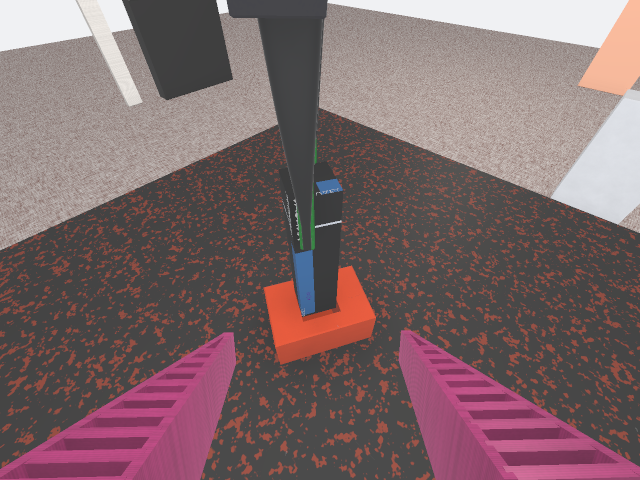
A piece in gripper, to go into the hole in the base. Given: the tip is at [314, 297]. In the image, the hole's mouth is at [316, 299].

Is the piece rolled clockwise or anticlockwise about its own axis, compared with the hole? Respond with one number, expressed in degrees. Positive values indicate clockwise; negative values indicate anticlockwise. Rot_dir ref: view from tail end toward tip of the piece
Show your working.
Across its tip, its midline runs from [298, 302] to [330, 293]
Matched to the hole, that would run from [298, 302] to [330, 293]
So it's rolled about 0°
Answer: 0
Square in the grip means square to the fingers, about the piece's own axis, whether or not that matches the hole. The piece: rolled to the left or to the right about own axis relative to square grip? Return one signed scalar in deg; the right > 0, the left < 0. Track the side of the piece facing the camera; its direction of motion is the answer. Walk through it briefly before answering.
Across its tip, its midline runs from [298, 302] to [330, 293]
Square in the fingers, that would run from [297, 297] to [331, 298]
So it's rolled about 18° to the right
Answer: 18
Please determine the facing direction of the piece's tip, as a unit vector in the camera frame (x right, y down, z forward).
[-0.01, 0.68, 0.73]
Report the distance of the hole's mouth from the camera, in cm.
23.4 cm
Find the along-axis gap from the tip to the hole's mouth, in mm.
4.1
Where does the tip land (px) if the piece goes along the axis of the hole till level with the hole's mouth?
[314, 300]
